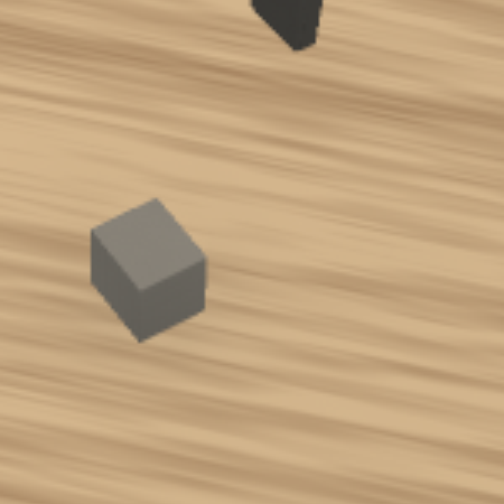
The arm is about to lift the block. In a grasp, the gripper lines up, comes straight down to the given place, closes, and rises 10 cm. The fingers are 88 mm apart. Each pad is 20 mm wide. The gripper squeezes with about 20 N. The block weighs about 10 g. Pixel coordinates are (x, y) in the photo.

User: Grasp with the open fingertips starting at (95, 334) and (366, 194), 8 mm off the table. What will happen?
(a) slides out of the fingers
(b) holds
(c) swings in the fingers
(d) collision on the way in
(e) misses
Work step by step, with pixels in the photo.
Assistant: Way in: clear.
The fingers overlap it by 15 mm from their tips.
Width at the pads: 21 mm
Once gripped, the pads press on it head-on.
Weight: about 10 g
Center of mass: (148, 270), 7 mm horizontally from the middle of where it's gripped
The pads can hold that.
Answer: b
